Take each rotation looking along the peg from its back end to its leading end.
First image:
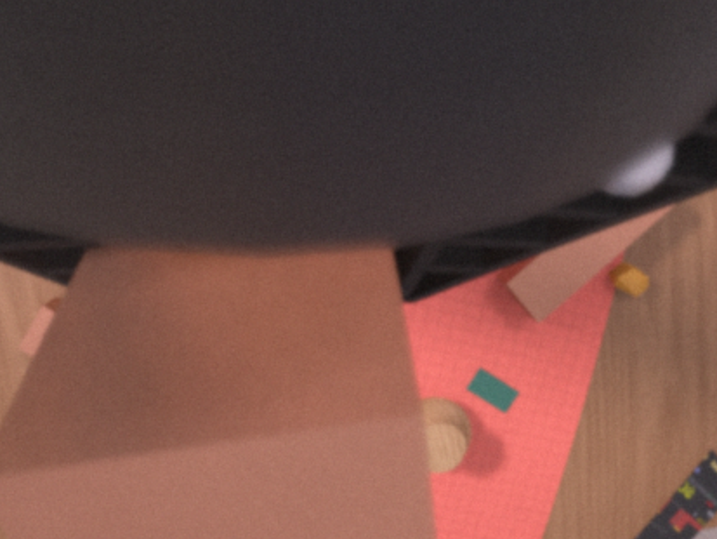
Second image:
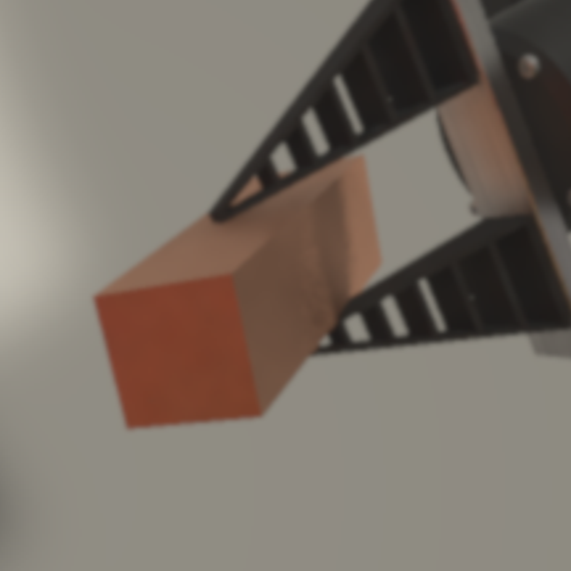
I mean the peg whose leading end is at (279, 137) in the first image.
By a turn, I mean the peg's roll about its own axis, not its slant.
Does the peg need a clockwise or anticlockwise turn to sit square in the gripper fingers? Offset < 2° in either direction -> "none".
clockwise
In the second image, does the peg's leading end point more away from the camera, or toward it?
toward
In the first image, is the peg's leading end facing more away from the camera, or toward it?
away
